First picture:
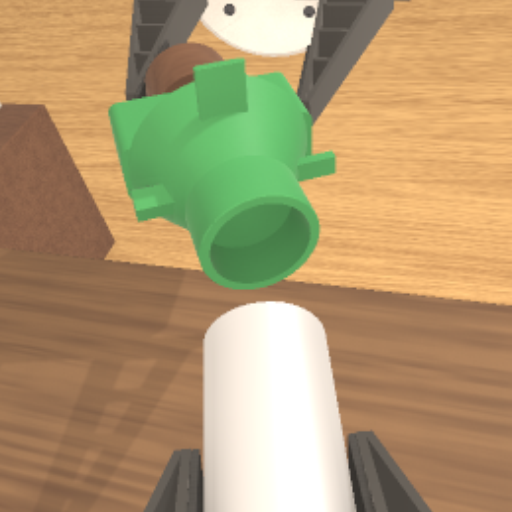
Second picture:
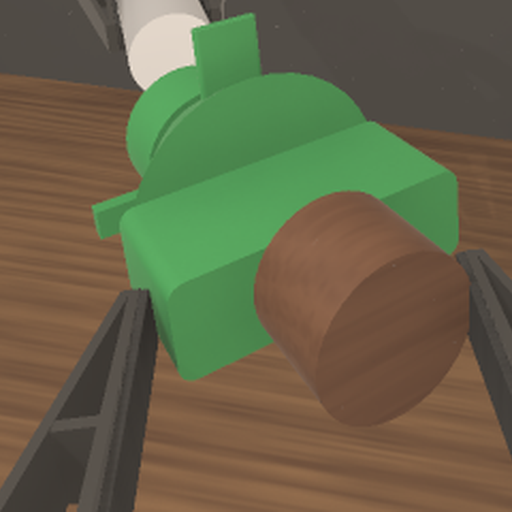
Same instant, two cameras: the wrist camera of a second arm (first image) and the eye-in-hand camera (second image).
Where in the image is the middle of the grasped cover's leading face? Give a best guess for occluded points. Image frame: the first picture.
[261, 245]

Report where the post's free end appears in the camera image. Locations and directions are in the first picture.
[264, 343]

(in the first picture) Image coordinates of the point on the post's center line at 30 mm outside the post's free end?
[255, 237]

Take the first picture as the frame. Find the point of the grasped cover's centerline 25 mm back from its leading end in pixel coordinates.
[232, 181]

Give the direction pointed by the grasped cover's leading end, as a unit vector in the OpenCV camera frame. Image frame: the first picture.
[0.31, 0.60, -0.73]

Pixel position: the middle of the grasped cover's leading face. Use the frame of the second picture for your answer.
[190, 126]

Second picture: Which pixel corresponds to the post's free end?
[175, 57]

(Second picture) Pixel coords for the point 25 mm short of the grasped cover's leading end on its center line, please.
[238, 175]

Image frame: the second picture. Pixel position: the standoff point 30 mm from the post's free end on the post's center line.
[192, 106]

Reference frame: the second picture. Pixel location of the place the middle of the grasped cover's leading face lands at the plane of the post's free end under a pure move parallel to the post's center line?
[173, 71]

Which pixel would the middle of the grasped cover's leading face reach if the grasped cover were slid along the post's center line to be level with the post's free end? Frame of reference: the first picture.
[271, 355]

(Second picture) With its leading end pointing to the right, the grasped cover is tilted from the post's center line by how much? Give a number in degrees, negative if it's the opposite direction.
-13

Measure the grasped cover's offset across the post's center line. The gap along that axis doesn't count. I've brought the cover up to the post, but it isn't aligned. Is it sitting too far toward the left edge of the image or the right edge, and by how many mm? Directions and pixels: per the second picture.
The left edge, 1.8 mm

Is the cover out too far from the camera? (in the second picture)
Yes

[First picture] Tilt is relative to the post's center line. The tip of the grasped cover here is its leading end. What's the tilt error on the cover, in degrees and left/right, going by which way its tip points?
13° right

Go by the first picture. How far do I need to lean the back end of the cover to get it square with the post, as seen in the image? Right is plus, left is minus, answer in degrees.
13°
